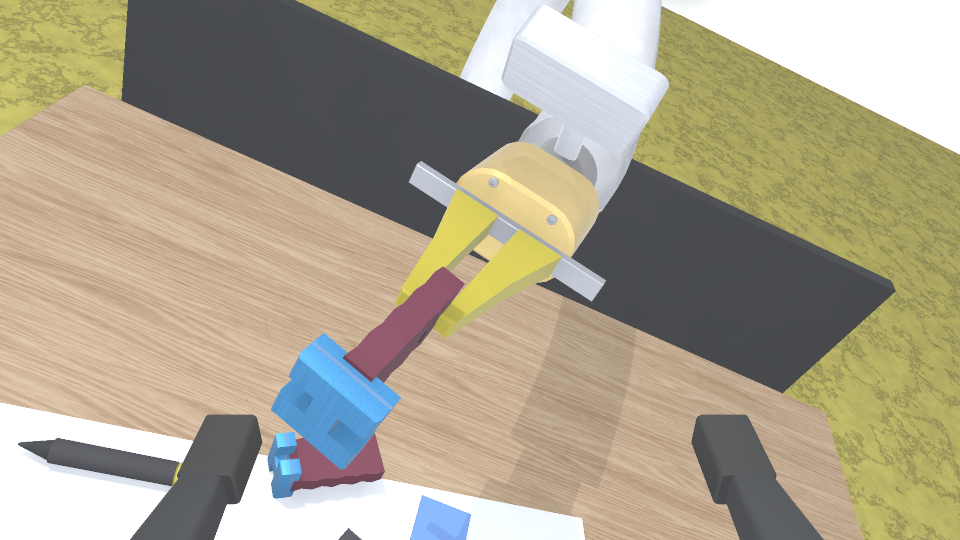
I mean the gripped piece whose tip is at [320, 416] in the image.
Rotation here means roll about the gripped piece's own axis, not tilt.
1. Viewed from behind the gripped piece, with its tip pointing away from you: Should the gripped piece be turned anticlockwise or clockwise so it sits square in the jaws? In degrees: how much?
6° clockwise
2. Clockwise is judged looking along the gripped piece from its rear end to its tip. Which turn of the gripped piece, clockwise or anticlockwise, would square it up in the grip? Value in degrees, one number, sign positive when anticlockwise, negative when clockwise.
-6
